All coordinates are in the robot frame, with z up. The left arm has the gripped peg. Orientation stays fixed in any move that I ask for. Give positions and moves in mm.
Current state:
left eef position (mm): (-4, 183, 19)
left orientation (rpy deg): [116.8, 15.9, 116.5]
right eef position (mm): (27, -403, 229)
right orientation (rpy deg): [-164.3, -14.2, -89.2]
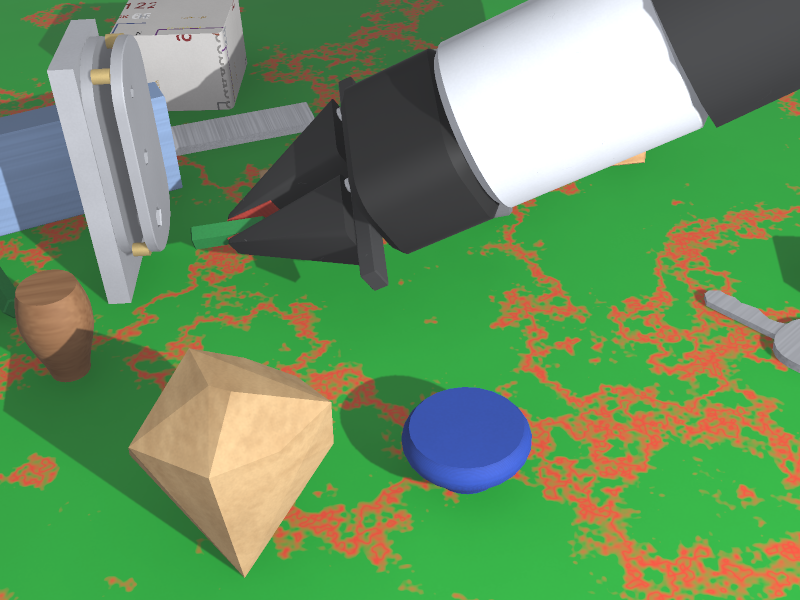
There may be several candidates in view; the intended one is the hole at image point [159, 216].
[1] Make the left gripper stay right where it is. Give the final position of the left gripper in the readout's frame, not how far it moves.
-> (-4, 183, 19)
